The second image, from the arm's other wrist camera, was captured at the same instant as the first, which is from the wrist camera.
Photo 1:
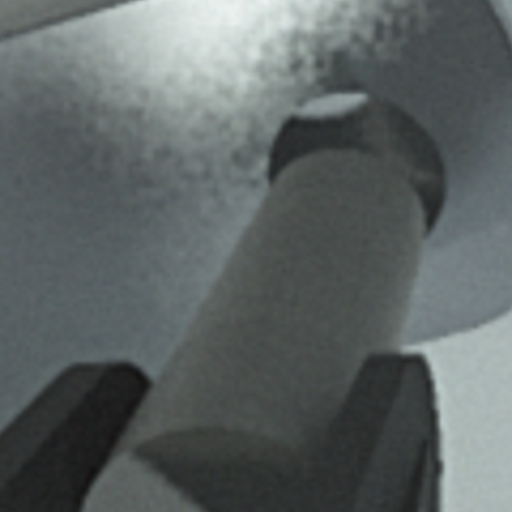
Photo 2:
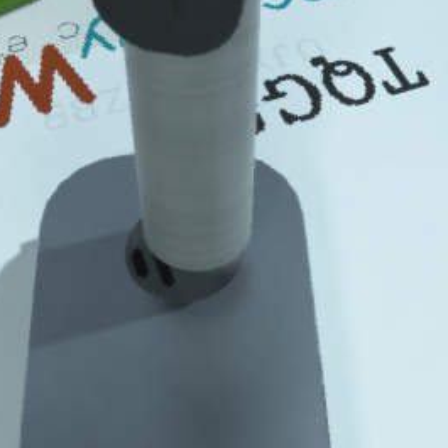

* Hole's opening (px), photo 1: (357,180)
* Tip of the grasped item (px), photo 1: (344,225)
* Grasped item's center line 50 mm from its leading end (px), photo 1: (282,384)
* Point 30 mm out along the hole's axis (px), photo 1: (304,254)
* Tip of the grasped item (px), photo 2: (197,227)
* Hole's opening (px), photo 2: (183,250)
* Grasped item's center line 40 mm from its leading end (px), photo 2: (192,76)
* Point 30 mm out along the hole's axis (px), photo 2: (175,164)
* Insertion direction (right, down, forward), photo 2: [0.03, 0.65, 0.76]
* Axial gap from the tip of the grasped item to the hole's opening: 10.0 mm
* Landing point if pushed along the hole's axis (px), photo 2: (198,253)
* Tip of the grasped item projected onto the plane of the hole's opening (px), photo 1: (360,202)
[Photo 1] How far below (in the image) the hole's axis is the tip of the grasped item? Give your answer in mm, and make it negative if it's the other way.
+3.3
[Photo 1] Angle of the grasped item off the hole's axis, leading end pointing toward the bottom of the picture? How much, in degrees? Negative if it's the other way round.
0
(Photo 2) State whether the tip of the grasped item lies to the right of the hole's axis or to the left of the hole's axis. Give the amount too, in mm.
Right, 3.2 mm
